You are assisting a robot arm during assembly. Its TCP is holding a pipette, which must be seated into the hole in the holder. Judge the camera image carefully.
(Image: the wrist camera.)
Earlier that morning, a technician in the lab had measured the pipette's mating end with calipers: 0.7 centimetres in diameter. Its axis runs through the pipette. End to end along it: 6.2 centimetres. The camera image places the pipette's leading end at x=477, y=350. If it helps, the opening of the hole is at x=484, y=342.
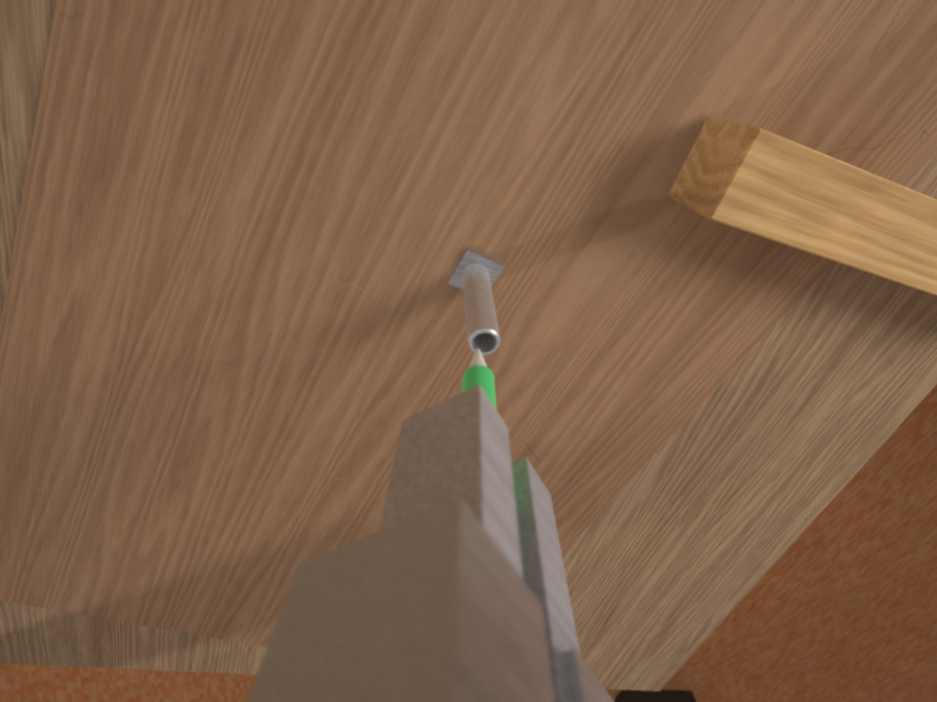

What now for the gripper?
Swing the pipette's tail end 2 degrees right and 11 degrees away from the camera, pivoting on its tip. Shift the pipette 2 mm right. Then guide it straight in.
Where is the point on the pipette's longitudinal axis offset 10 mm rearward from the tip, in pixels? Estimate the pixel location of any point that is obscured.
x=478, y=366
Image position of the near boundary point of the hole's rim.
x=483, y=333
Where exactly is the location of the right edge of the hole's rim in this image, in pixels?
x=496, y=341
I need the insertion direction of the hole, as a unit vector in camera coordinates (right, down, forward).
[-0.06, -0.61, 0.79]
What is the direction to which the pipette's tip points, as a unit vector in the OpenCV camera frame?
[0.01, -0.46, 0.89]
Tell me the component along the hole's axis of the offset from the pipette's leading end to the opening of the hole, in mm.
4
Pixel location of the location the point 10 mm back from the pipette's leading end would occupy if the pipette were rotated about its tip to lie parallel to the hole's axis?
x=480, y=371
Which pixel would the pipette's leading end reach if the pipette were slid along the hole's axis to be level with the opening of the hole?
x=477, y=343
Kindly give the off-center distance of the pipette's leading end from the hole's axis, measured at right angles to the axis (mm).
2
